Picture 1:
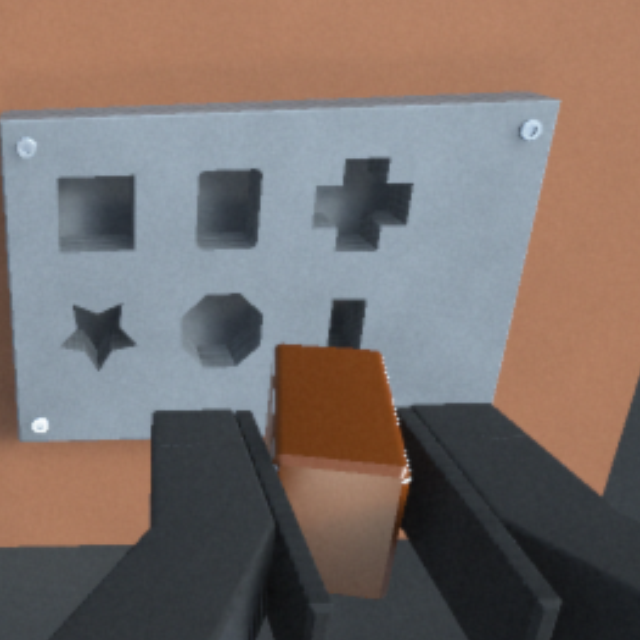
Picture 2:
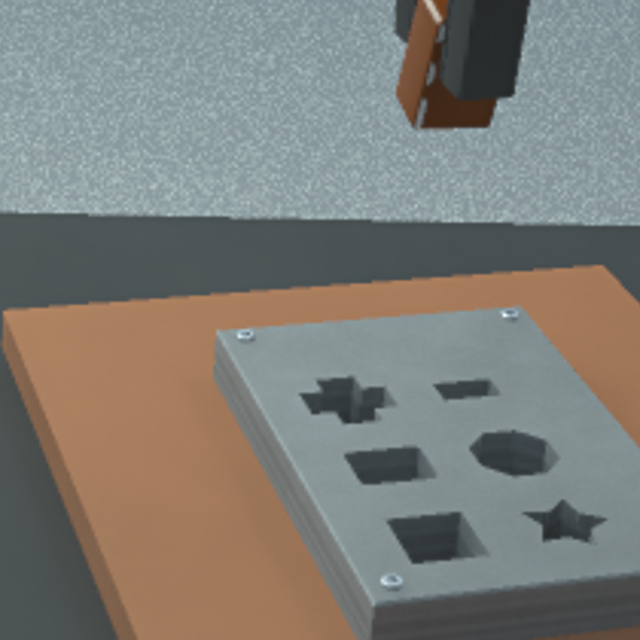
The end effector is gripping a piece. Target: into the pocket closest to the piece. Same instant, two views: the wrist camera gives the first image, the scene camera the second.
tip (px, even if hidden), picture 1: (320, 403)
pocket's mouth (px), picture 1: (228, 210)
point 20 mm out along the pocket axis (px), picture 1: (247, 239)
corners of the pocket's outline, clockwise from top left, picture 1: (198, 170), (262, 168), (257, 248), (195, 250)
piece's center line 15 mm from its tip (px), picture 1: (326, 475)
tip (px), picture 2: (441, 112)
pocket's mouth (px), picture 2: (390, 465)
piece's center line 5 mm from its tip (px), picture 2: (447, 90)
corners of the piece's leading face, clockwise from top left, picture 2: (397, 96), (468, 95), (486, 128), (414, 129)
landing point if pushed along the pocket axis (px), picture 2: (401, 473)
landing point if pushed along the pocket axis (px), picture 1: (210, 216)

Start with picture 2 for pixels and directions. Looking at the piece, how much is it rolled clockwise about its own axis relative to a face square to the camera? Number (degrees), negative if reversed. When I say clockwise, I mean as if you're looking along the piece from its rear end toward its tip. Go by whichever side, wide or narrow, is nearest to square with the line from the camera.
-26.8

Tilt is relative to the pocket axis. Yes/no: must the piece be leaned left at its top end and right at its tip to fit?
yes

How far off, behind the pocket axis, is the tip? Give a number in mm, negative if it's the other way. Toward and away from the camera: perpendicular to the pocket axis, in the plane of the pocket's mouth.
-3.0

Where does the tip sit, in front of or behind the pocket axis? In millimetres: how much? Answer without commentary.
3.0 mm in front

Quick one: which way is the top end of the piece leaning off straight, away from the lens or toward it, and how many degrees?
Toward the lens, 11.5°

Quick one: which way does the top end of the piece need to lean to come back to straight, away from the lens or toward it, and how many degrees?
Away from the lens, 11.5°
